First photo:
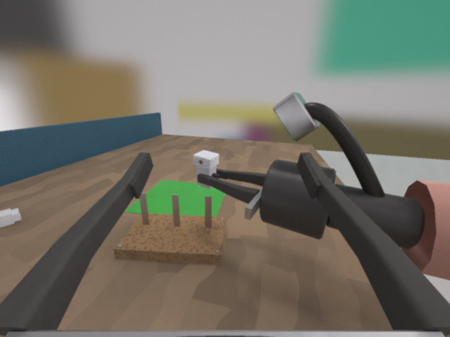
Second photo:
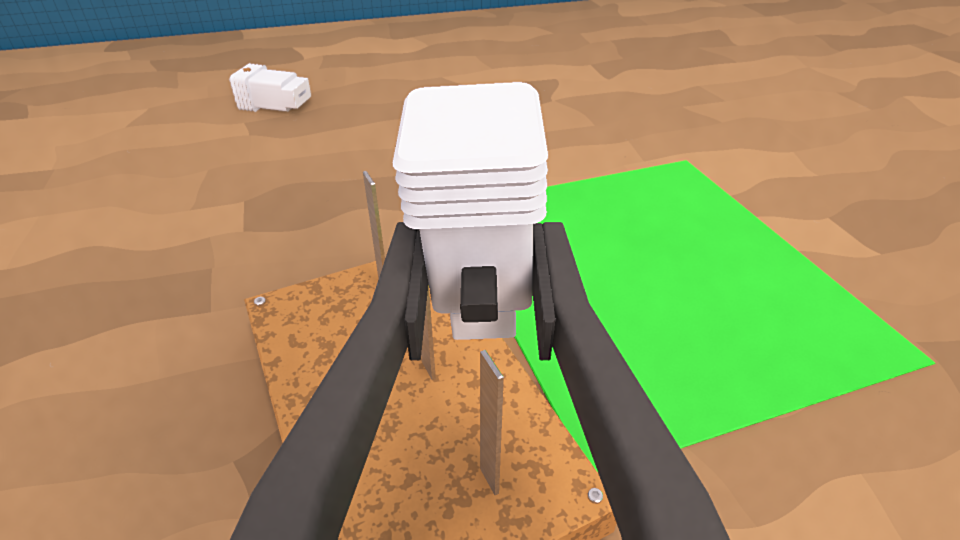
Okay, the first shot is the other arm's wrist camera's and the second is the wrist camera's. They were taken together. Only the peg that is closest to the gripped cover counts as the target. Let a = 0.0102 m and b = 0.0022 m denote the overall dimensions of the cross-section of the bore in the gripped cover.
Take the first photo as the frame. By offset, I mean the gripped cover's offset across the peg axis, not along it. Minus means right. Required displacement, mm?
-3.0 mm
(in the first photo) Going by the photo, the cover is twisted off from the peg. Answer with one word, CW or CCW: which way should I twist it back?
CCW
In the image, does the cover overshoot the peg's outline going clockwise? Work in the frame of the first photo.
Yes.
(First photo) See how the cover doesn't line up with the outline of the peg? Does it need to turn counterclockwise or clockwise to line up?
counterclockwise
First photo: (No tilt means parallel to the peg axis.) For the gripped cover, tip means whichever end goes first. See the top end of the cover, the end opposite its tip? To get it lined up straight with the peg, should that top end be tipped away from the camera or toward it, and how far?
Away from the camera, 5 degrees.
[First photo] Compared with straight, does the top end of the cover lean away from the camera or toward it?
toward
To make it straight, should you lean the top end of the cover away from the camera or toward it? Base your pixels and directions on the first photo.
away
